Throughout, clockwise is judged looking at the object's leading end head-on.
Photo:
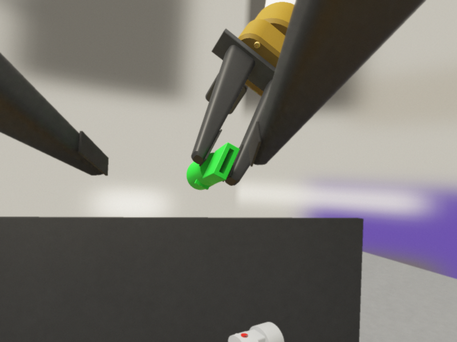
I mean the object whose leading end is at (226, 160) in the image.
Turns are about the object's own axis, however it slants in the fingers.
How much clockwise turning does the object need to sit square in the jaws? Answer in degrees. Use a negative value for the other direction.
6

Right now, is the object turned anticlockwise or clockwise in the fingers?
Anticlockwise
